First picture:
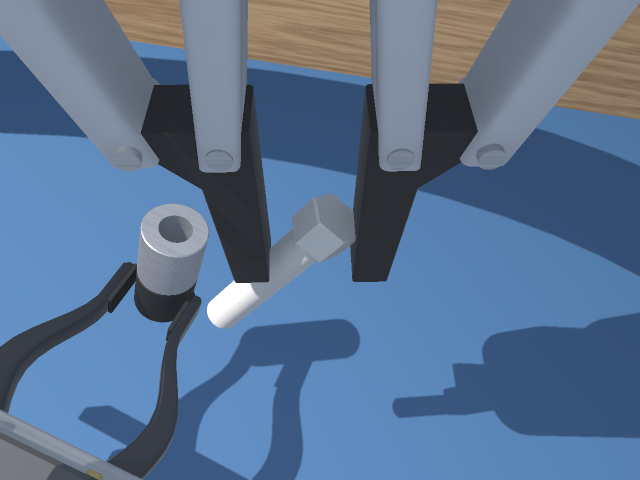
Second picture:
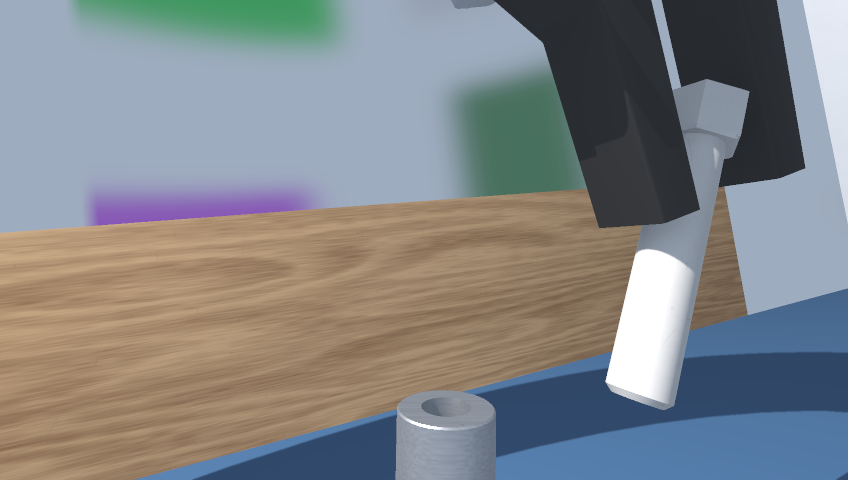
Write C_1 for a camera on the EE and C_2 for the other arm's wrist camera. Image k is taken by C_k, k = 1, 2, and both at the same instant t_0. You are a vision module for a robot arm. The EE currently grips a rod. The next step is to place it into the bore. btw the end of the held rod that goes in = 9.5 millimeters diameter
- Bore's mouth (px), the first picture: (175, 228)
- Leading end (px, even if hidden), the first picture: (220, 314)
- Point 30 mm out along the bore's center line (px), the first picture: (187, 168)
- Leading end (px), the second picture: (636, 400)
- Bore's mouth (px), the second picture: (446, 406)
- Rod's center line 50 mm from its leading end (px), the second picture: (698, 116)
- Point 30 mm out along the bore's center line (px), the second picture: (447, 275)
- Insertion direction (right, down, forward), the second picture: [-0.02, 1.00, -0.05]
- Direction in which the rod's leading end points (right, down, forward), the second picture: [-0.31, 0.94, -0.17]
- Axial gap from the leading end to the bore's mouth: 12.4 mm
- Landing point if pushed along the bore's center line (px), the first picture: (213, 333)
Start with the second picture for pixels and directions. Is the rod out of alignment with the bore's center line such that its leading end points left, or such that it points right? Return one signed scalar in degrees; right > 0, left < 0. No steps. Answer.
-15
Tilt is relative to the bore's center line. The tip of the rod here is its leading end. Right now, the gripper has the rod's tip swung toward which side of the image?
Left
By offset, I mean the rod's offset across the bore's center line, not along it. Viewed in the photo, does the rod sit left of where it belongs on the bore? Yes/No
No
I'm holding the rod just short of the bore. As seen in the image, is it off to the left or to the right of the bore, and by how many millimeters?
To the right, 34.2 mm
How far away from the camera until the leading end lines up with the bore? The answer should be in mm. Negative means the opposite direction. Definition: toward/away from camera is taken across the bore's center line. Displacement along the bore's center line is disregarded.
+20.8
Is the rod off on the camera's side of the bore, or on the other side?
the camera's side
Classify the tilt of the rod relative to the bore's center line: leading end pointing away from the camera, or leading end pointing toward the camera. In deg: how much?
Toward, 12 deg
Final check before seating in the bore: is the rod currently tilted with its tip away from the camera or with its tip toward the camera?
It is tilted with its tip 12° toward the camera.
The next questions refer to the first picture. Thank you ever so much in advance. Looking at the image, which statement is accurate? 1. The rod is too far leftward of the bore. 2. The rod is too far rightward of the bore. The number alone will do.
2
